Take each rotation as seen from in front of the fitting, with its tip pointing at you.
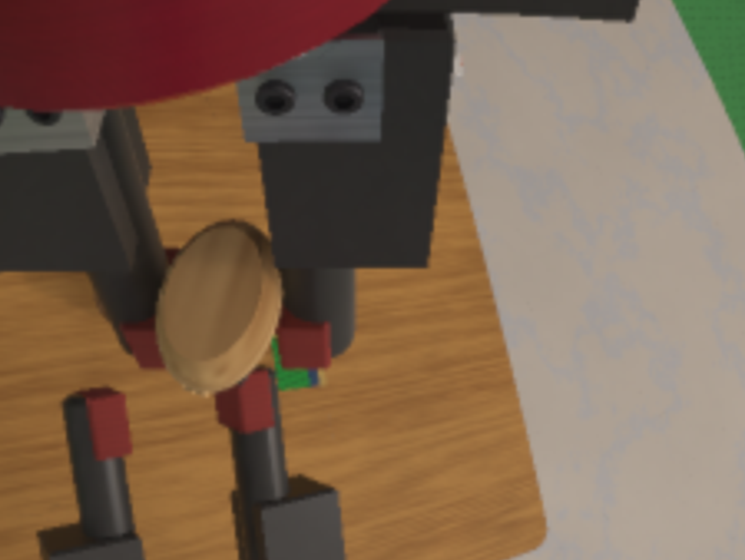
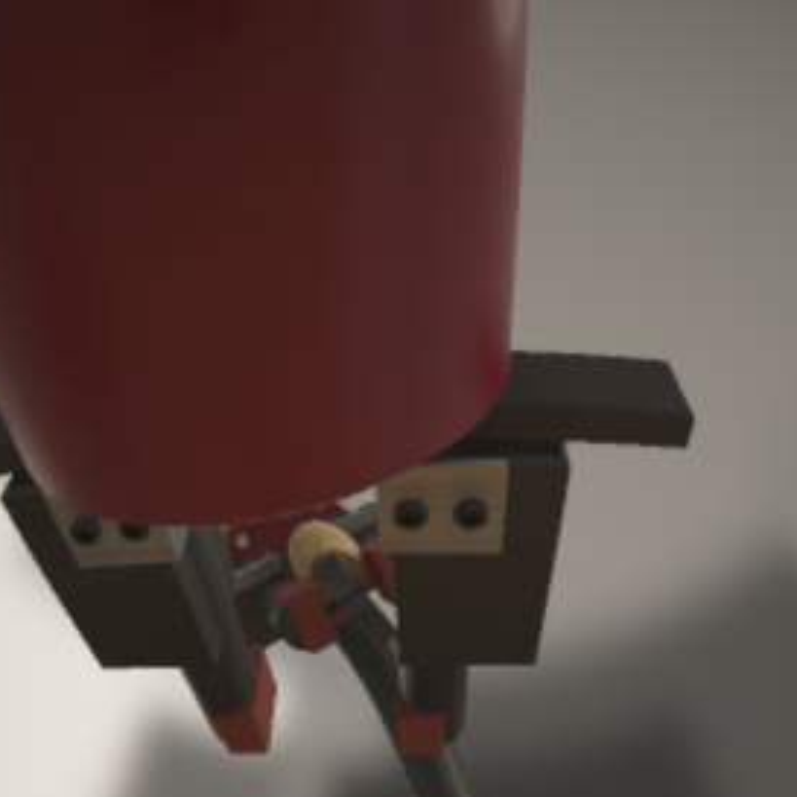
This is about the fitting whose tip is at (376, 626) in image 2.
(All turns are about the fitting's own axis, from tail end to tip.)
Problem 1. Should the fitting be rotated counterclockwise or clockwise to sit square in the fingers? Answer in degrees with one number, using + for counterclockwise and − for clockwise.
-16
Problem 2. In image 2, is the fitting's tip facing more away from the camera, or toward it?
Toward
